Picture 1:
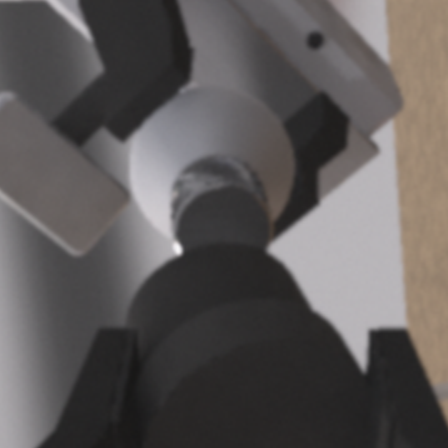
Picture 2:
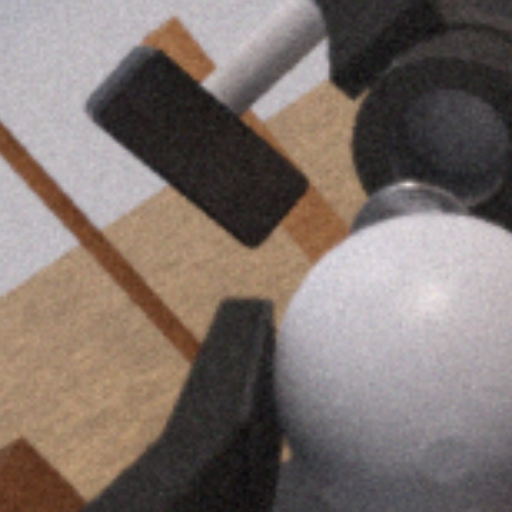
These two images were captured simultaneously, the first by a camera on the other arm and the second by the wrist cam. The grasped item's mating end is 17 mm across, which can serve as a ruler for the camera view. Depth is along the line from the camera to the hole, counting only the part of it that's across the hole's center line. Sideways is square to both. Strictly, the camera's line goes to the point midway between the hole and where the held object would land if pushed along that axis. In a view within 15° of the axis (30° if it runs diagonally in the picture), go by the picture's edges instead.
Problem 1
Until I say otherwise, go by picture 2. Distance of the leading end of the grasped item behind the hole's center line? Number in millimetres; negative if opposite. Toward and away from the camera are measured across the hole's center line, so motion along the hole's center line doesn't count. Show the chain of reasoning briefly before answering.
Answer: Picture 2: leading end at (411, 239), hole at (447, 150)
Picture 1: leading end at (223, 232), hole at (214, 320)
Let g be the gap along the axis, d the offset away from picture 2's camera, and s the offset to the right in picture 2
s ≈ 0.7 mm
In picture 2 it looks 12.6 mm out along the axis: 0.31 g + 0.95 d - 0.01 s = 12.6
In picture 1 it looks 12.6 mm out along the axis: 0.6 g + 0.61 d - 0.52 s = 12.6
Solving: g = 12.1 mm, d = 9.3 mm
Answer: 9.3
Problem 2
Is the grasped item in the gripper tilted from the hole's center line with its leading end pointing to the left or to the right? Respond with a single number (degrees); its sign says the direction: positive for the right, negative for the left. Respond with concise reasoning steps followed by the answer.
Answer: Leading end at (411, 239)
50 mm back along its center line: (444, 441)
If it were straight, that would be at (324, 427)
The difference has a component of 114.5 px to the right
At about 10.85 px/mm, that's 114.5 / 10.85 = 10.6 mm
Its tail end leans asin(10.6 / 50) = 12° that way, so its leading end points to the left
Answer: -12
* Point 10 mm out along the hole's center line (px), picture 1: (201, 286)
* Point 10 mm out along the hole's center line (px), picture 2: (437, 171)
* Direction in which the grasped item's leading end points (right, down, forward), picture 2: [-0.08, -0.30, 0.95]
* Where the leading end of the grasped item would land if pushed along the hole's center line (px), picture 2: (425, 209)
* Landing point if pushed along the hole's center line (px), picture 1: (242, 270)
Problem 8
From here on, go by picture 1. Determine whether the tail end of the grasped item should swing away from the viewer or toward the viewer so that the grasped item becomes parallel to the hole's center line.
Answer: Toward
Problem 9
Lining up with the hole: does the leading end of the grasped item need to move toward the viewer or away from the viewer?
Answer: Away
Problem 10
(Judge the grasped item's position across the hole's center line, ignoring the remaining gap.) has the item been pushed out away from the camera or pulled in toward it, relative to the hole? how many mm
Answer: pulled in toward the camera, 6.4 mm
